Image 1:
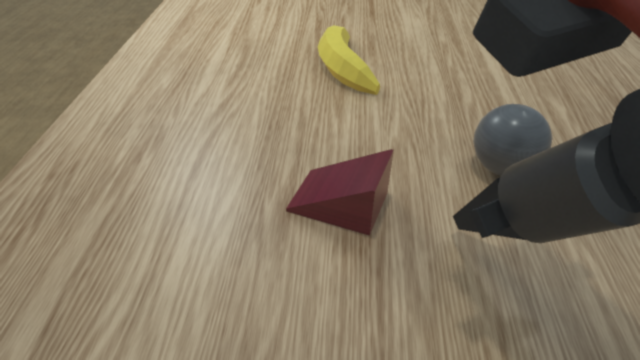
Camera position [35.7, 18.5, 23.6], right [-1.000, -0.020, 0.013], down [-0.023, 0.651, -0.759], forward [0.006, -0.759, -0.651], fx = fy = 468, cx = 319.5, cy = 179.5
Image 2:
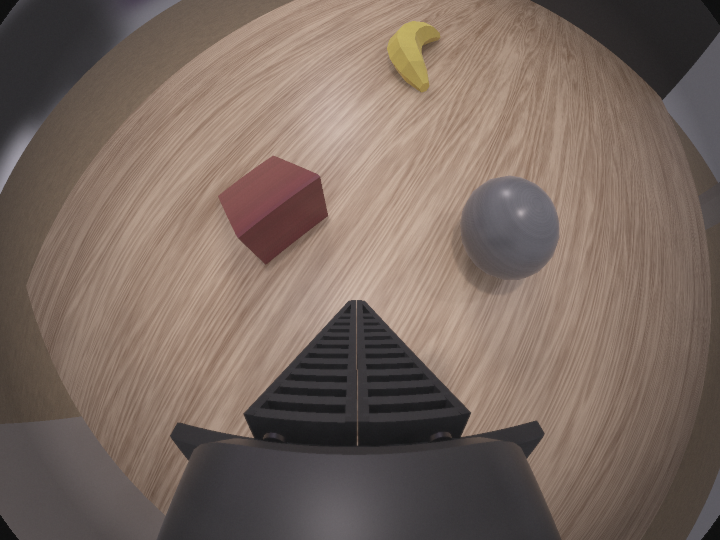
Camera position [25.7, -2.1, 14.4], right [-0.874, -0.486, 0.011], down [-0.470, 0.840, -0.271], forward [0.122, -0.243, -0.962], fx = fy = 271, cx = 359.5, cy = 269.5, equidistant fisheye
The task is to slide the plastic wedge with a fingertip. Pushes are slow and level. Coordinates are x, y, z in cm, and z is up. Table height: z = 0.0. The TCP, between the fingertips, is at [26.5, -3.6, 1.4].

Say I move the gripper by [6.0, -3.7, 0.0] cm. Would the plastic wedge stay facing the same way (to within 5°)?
No

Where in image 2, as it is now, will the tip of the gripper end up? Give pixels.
[296, 198]

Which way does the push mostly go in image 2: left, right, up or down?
up

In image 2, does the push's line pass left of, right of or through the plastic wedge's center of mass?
Right of it

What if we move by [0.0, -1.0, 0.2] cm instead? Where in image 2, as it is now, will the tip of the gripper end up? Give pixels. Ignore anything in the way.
[366, 290]

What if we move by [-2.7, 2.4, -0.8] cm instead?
[380, 376]

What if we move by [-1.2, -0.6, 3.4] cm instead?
[392, 298]
